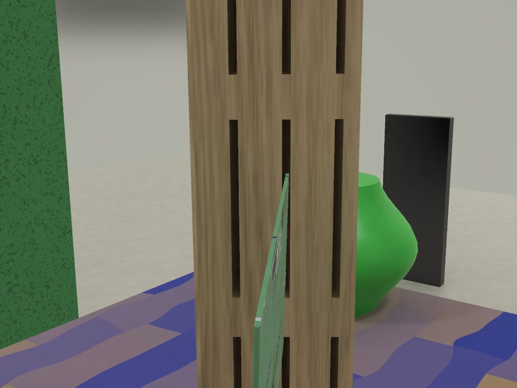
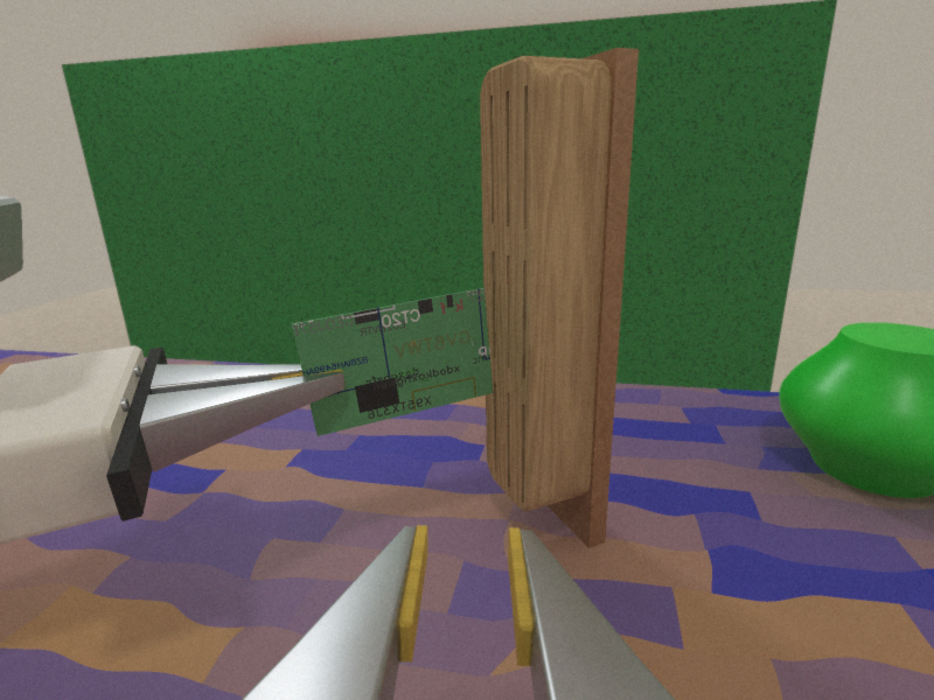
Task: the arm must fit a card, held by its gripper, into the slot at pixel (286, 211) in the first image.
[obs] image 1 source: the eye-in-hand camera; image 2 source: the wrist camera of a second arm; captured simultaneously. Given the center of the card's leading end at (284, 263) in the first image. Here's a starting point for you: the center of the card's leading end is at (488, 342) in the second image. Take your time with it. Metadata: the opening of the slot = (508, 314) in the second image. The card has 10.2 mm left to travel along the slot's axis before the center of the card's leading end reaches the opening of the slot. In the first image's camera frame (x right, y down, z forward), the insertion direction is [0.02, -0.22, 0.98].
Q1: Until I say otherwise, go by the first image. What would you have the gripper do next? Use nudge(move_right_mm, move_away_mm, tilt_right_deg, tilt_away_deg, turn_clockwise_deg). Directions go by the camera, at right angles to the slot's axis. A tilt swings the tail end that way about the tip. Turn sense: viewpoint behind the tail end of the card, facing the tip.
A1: nudge(1.8, -12.7, 5, -4, -2)
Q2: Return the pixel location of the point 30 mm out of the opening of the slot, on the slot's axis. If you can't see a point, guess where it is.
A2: (289, 240)
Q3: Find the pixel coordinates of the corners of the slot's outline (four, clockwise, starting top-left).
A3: (282, 119), (290, 119), (289, 298), (281, 298)
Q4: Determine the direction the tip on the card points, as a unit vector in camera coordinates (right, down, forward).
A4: [0.10, -0.29, 0.95]
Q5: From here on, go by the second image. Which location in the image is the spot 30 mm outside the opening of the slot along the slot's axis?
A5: (449, 322)
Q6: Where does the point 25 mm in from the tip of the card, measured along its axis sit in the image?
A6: (438, 353)
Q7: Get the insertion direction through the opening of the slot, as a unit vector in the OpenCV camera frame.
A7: [0.92, -0.15, 0.37]
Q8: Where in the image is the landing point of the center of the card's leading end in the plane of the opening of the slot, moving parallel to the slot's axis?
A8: (507, 339)
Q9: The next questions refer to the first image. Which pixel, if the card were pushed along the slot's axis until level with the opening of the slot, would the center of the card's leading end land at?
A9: (283, 252)
